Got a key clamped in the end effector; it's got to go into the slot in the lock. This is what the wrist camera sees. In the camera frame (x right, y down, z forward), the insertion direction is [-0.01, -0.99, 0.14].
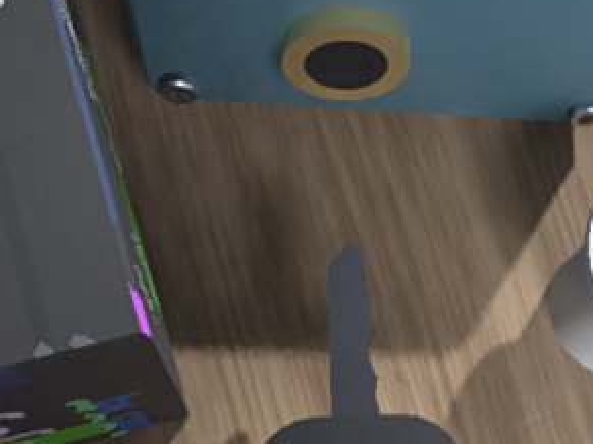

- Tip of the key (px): (351, 250)
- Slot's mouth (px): (346, 66)
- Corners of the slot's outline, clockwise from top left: (322, 59), (370, 62), (368, 72), (321, 69)
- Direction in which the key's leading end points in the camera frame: [-0.03, -0.95, 0.32]
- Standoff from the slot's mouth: 30 mm
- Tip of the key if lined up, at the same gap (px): (347, 259)
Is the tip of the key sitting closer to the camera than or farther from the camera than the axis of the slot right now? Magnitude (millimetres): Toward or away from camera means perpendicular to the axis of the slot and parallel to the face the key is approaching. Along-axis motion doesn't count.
Closer, 4 mm
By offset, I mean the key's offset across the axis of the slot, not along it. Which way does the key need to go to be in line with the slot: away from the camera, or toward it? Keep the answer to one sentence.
It needs to go away from the camera.
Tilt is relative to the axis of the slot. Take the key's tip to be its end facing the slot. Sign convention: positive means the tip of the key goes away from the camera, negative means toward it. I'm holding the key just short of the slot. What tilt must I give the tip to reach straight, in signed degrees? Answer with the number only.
-10.7
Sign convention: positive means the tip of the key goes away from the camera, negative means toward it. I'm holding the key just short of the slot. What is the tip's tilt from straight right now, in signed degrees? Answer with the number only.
10.7
